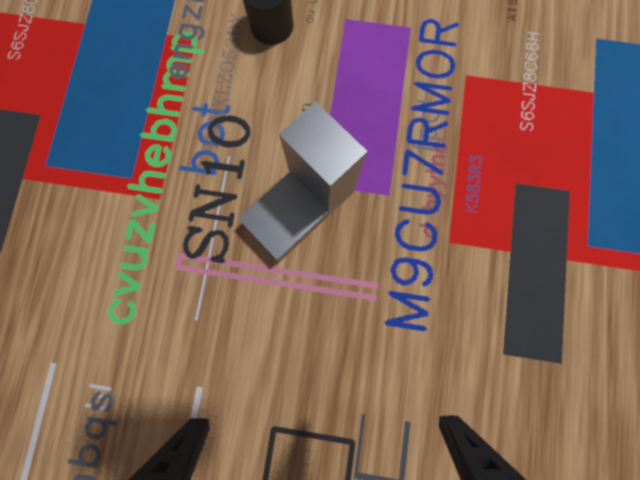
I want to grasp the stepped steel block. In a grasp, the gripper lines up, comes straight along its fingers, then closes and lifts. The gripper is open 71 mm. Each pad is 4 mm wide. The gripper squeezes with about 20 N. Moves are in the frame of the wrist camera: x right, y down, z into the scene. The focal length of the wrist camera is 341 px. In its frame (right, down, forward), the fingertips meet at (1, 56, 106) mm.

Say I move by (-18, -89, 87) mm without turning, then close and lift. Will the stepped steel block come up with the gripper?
No
